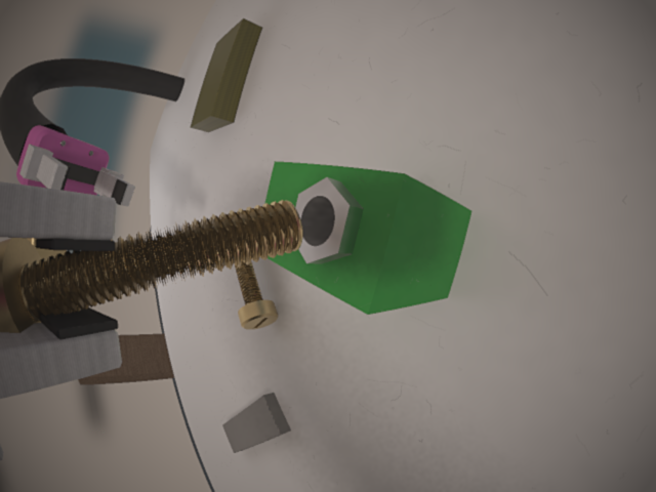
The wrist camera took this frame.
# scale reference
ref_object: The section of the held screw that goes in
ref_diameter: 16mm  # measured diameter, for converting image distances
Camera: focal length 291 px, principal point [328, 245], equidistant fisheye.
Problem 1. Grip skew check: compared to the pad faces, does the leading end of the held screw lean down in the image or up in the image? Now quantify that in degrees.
Up, 15 degrees

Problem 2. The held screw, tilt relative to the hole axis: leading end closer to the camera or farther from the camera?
Closer

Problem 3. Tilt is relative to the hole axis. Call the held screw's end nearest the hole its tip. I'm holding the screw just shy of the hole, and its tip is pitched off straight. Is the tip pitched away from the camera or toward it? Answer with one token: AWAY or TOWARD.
TOWARD

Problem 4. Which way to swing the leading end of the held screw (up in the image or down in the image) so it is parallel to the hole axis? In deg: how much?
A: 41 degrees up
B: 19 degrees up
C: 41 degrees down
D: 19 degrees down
D

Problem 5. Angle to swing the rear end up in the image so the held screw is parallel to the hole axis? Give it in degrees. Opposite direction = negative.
19
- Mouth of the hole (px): [316, 220]
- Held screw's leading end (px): [291, 225]
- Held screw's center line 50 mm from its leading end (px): [121, 267]
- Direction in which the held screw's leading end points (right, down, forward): [0.83, -0.23, 0.51]
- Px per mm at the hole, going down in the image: 3.1
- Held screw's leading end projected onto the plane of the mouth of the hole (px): [316, 229]
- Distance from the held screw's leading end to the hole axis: 2.7 mm
